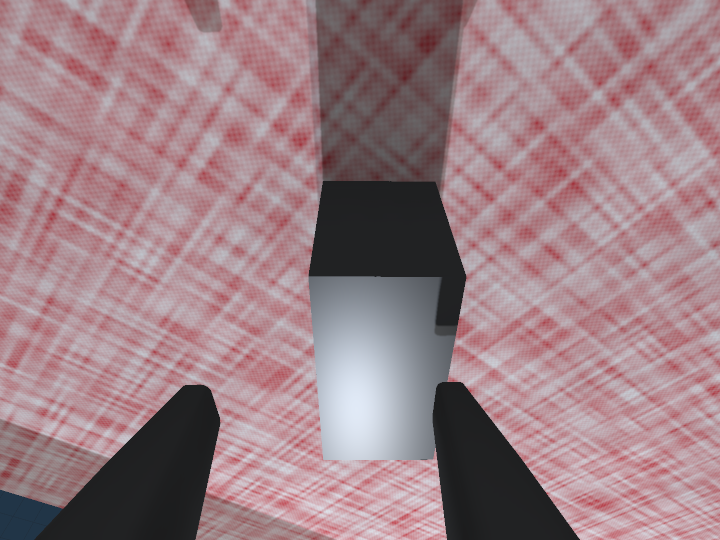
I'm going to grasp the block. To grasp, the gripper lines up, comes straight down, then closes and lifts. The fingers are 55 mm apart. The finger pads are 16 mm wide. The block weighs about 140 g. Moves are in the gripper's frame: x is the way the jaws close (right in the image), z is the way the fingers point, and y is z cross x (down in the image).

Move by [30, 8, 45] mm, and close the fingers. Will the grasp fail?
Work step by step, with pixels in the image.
Open fingertips: [341, 308] and [501, 306]
Their height above the table: 21 mm
Way in: a finger hits the block at [332, 365].
Answer: Yes.
